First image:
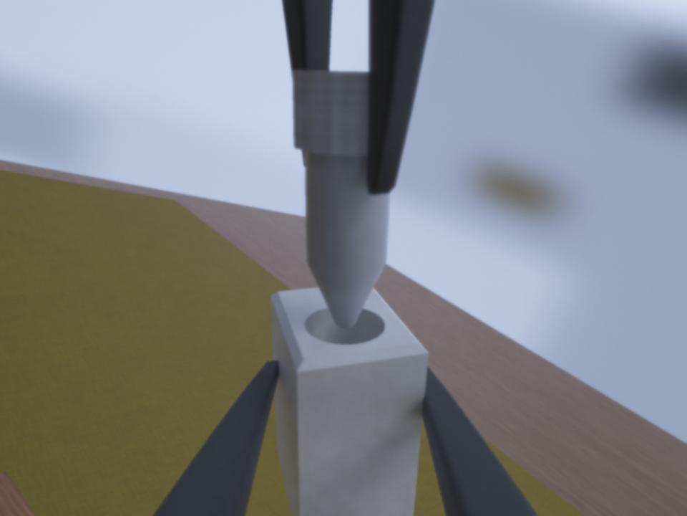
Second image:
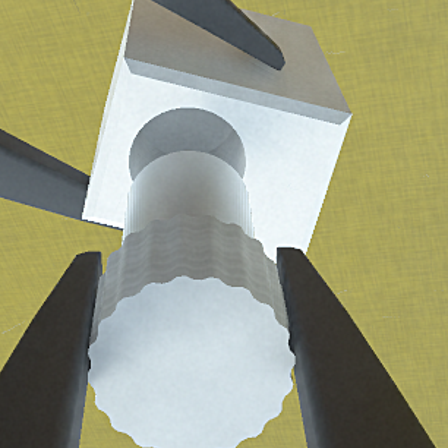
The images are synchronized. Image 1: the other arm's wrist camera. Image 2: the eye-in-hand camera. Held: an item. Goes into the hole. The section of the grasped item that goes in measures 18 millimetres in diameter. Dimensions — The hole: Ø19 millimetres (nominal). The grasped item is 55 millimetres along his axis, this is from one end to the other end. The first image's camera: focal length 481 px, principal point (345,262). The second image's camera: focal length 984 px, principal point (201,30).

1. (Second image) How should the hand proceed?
It's lined up and straight, so push it straight in.
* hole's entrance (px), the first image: (344,323)
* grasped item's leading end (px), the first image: (344,323)
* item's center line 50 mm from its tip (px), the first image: (349,98)
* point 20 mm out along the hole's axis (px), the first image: (346,243)
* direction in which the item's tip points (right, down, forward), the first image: [-0.02, 0.93, 0.35]
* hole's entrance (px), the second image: (187,162)
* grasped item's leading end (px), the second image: (187,162)
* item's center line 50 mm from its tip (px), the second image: (190,342)
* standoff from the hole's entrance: 0.2 mm
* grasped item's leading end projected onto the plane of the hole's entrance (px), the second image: (187,162)
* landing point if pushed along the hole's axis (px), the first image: (344,323)
